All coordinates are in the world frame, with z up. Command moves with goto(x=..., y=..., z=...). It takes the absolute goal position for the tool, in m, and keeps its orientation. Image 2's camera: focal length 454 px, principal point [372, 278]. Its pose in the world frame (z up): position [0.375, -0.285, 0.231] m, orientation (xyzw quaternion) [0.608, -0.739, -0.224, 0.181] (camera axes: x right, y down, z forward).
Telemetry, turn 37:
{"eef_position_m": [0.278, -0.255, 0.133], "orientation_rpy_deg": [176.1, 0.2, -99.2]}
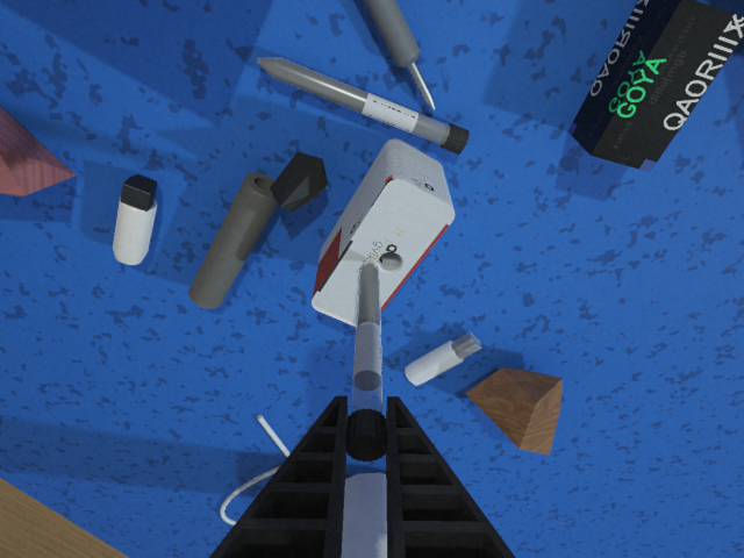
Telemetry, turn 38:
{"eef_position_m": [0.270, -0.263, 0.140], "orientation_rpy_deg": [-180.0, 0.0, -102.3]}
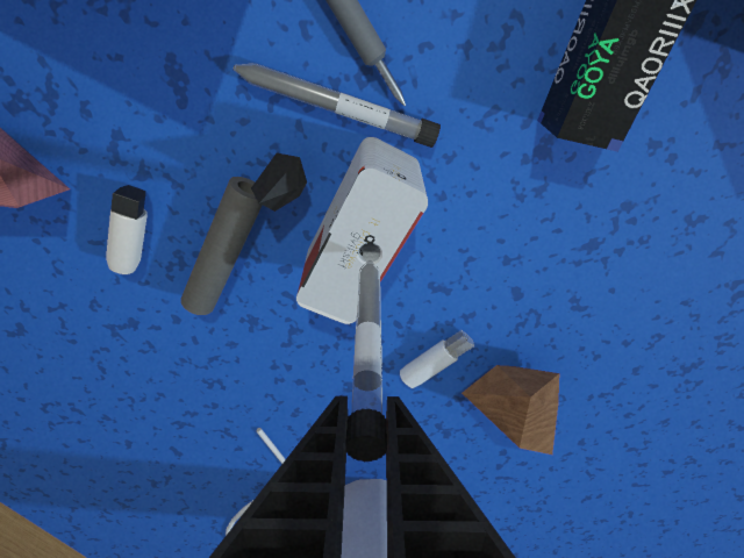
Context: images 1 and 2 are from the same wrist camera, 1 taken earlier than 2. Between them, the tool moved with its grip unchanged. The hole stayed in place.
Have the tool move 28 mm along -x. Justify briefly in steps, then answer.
Now at [0.270, -0.263, 0.140]
Move by [-0.028, 0.000, 0.000]
x: 0.270 - 0.028 = 0.242
y: -0.263 + 0.000 = -0.263
z: 0.140 + 0.000 = 0.140
=> goto(x=0.242, y=-0.263, z=0.140)
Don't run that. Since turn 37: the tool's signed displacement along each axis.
[-0.008, -0.008, 0.007]
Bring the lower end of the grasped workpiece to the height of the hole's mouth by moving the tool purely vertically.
goto(x=0.270, y=-0.263, z=0.133)
